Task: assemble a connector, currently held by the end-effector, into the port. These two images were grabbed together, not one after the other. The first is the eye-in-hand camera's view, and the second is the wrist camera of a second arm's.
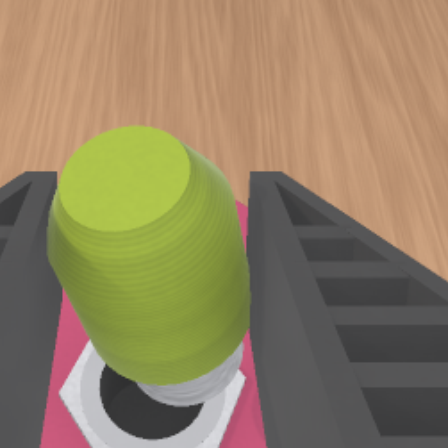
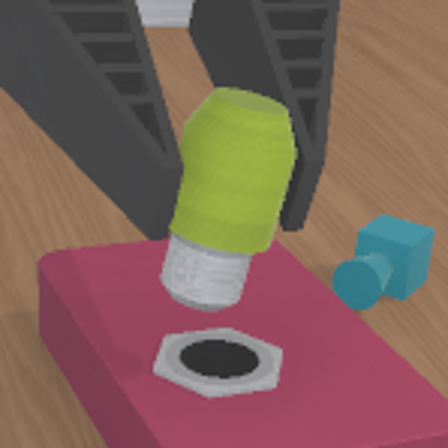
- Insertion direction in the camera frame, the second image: [-0.06, 0.84, 0.54]
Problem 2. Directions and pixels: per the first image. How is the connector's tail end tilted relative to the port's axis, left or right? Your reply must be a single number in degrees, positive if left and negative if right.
11.4
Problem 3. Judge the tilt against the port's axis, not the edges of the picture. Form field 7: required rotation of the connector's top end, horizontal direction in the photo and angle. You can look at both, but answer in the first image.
Right, 11.4°
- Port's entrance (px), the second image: [219, 358]
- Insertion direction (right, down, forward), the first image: [0.00, 0.74, 0.68]
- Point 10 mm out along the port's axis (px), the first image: [152, 351]
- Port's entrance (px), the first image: [152, 385]
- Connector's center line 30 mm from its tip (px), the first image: [141, 225]
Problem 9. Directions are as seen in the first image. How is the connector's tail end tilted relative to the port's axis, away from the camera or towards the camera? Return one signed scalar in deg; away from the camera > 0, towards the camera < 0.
-1.1
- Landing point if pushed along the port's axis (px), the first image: [185, 398]
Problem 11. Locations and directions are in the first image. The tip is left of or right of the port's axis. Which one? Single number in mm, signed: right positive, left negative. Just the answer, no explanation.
4.8
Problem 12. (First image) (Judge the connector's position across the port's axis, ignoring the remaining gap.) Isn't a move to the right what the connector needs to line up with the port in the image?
No
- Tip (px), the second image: [197, 298]
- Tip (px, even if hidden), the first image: [187, 356]
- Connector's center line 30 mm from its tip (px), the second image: [238, 147]
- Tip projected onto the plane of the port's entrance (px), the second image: [193, 356]
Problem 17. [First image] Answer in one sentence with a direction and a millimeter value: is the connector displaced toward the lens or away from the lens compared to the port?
It is displaced 1.7 mm toward the lens.
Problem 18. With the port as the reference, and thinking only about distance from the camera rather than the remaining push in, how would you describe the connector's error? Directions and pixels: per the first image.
Closer to the camera than the target
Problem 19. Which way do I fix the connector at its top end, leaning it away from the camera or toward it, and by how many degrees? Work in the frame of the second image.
Toward the camera, 4.4°
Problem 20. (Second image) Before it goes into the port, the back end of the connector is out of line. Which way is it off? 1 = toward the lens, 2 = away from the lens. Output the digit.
2
